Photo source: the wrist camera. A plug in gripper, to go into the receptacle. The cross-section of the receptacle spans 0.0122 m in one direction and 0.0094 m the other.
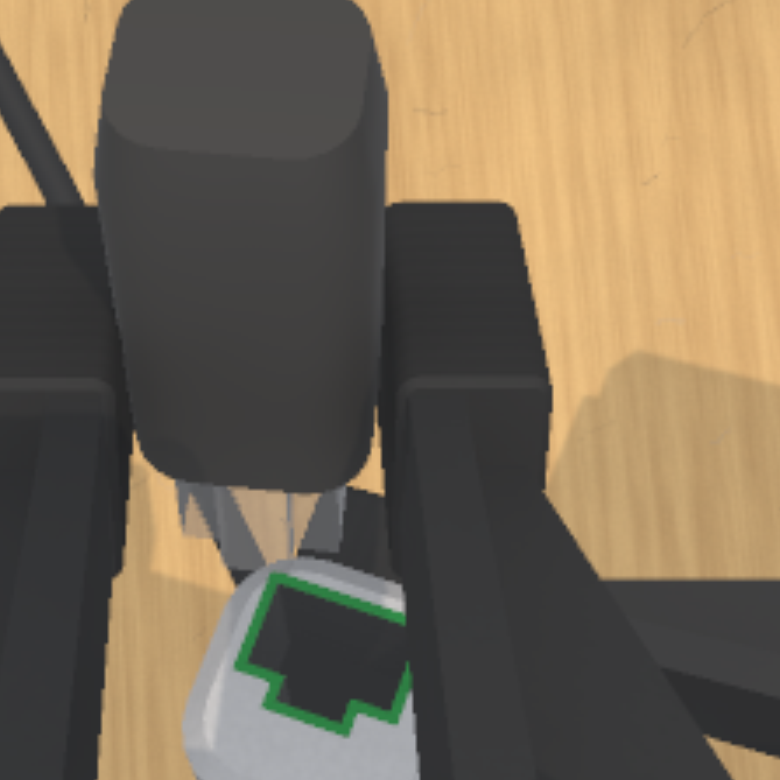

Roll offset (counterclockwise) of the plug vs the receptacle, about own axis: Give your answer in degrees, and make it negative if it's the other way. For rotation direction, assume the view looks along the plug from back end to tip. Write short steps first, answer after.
Across its tip, its midline runs from (189, 498) to (343, 514)
Matched to the receptacle, that would run from (194, 482) to (339, 530)
So it's rolled about 14° counterclockwise
So: 14

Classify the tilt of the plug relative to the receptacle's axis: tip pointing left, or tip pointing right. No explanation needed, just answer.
left

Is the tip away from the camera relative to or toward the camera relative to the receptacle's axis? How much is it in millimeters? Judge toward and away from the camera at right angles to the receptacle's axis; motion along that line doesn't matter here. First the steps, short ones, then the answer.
Tip at (266, 506), receptacle at (333, 646)
Gap along the axis ≈ 17.6 mm
Pushed straight in, it lands at (282, 587)
Its miss has a component of 66.4 px away from the camera
Scale that way ≈ 11.69 px/mm
Offset = 66.4 / 11.69 = 5.7 mm
So: away, 5.7 mm

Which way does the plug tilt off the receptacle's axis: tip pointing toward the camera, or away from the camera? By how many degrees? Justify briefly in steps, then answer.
Tip at (266, 506)
50 mm back along its center line: (238, 77)
If it were straight, that would be at (195, 151)
The difference has a component of 68.2 px away from the camera
At about 15.55 px/mm, that's 68.2 / 15.55 = 4.4 mm
Its back end leans asin(4.4 / 50) = 5° that way, so its tip points toward the camera
So: toward, 5°

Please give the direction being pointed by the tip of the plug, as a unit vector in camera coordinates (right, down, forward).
[0.05, 0.53, 0.84]

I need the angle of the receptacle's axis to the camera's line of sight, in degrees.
19°

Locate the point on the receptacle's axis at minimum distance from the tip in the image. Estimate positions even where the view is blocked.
(321, 569)
